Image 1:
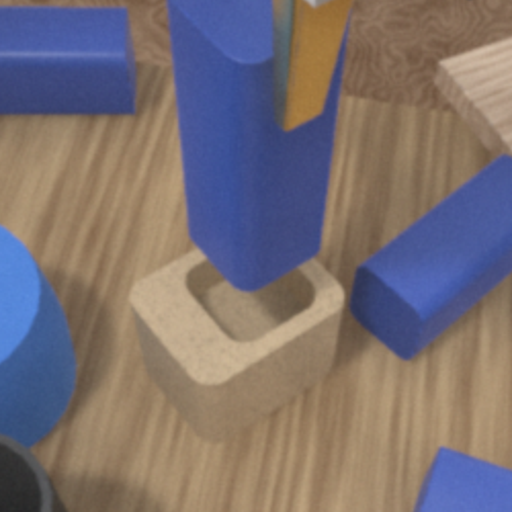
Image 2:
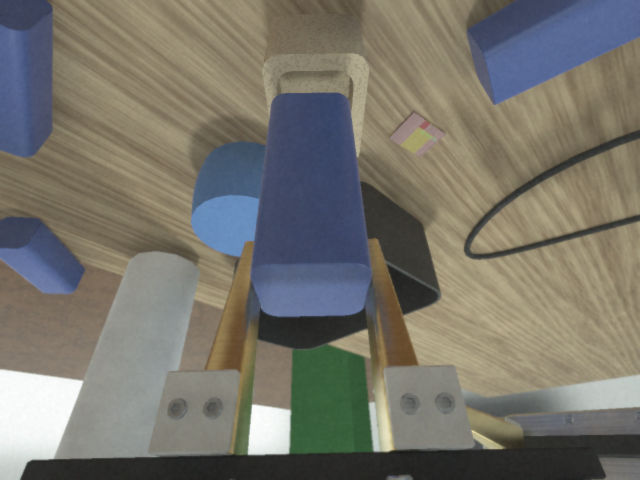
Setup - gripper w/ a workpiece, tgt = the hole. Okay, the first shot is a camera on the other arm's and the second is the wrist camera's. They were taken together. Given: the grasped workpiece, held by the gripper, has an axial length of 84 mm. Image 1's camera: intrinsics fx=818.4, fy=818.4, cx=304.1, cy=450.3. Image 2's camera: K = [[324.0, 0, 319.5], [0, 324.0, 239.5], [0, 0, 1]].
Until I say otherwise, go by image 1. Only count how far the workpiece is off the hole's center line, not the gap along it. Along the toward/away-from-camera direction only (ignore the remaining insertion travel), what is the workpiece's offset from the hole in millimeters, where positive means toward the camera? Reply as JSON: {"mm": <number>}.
{"mm": -4}

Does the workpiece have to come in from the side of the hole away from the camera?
Yes

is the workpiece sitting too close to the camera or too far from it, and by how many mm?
too far from the camera, 4 mm

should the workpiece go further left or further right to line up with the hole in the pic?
further left
